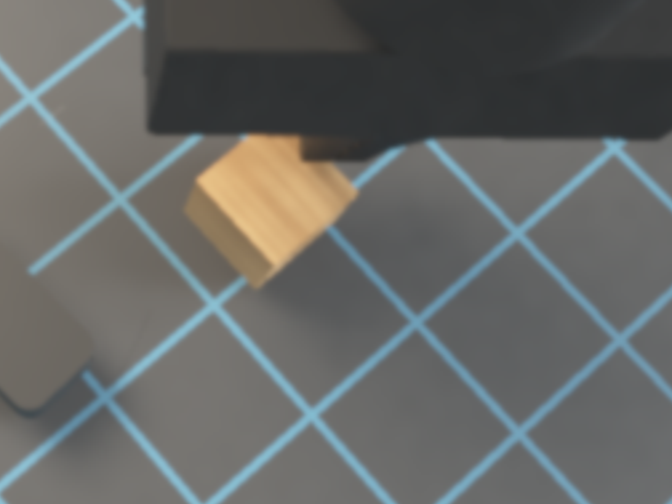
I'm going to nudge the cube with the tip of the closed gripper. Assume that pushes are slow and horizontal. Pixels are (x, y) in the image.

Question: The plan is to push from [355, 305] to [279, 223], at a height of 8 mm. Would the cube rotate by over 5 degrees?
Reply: No.
